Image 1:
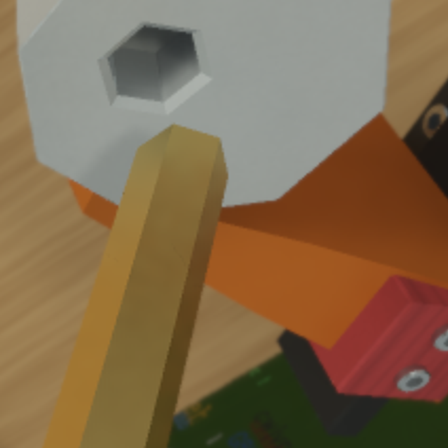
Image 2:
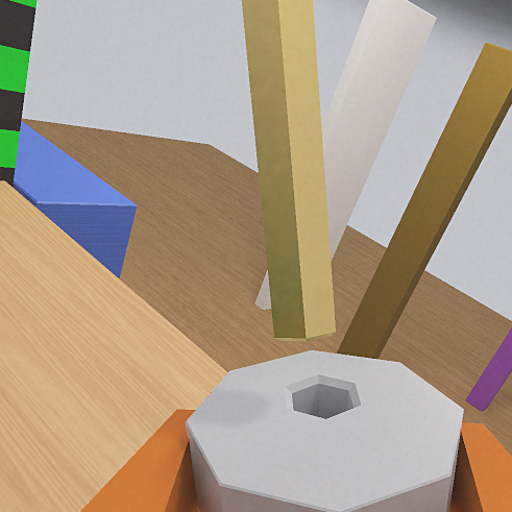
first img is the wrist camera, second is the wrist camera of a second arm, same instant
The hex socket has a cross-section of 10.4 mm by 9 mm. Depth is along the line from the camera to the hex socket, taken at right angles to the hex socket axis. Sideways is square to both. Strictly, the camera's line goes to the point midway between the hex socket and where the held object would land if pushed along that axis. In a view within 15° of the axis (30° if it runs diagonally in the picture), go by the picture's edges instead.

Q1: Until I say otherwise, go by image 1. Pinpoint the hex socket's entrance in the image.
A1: [154, 69]

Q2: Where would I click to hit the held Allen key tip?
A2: [183, 158]

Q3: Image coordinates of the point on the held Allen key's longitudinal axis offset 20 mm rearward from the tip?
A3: [149, 281]

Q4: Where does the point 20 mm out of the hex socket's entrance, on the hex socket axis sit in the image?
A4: [172, 181]

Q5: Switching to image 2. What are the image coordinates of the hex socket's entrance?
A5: [321, 395]

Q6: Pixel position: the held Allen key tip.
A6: [304, 334]

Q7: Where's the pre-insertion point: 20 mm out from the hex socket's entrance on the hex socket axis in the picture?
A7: [321, 271]

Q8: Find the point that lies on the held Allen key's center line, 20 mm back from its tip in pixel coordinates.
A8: [291, 185]

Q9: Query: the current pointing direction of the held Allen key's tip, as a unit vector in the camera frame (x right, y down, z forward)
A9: [0.11, 0.96, 0.26]

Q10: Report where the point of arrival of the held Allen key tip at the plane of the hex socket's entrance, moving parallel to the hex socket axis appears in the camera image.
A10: [305, 406]

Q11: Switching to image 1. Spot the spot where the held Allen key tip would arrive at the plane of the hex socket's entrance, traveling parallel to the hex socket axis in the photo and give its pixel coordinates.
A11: [172, 94]

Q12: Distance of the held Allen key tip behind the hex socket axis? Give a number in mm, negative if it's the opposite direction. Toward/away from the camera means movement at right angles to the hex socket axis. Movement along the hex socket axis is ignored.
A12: 4

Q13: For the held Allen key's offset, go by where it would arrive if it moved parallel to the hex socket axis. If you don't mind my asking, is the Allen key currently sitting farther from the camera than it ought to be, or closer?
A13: farther

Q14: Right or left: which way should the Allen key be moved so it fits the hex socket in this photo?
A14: left

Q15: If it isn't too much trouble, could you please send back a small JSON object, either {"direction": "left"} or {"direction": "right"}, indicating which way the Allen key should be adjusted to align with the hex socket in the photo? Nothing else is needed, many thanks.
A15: {"direction": "left"}

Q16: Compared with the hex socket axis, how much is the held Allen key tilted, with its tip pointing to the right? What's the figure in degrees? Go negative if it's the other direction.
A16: 14

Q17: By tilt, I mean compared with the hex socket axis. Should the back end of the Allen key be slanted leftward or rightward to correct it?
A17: It should be slanted rightward.

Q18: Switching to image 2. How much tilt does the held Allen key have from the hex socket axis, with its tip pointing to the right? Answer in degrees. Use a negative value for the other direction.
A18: 4

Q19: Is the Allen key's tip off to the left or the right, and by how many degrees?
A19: The right, 4°
